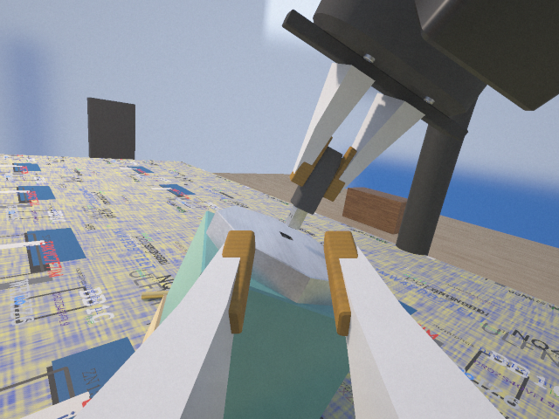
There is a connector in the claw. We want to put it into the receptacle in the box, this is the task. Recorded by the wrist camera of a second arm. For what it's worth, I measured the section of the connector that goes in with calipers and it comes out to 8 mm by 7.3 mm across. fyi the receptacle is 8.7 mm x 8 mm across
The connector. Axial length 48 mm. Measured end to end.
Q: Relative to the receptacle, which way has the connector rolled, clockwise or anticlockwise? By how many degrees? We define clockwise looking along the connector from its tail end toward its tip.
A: Can't tell exactly from this view: probably between 16 deg clockwise and 18 deg anticlockwise. I'd look again from closer, or from another side.
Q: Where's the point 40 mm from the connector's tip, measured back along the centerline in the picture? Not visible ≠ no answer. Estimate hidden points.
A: [324, 163]
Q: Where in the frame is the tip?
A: [291, 226]
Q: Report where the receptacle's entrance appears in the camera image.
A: [286, 236]
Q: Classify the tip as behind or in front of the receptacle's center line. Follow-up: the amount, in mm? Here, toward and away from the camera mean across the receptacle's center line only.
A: Can't tell exactly from this view: somewhere between 6.0 mm in front and 6.0 mm behind. I'd look again from closer, or from another side.
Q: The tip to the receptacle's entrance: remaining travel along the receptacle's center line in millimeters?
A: 6.5 mm
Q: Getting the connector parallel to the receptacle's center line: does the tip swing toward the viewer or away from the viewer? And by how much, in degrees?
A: 0 deg
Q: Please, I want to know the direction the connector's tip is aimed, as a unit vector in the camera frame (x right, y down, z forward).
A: [-0.45, 0.88, 0.18]
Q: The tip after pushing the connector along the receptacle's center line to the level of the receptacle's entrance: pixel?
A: [286, 236]
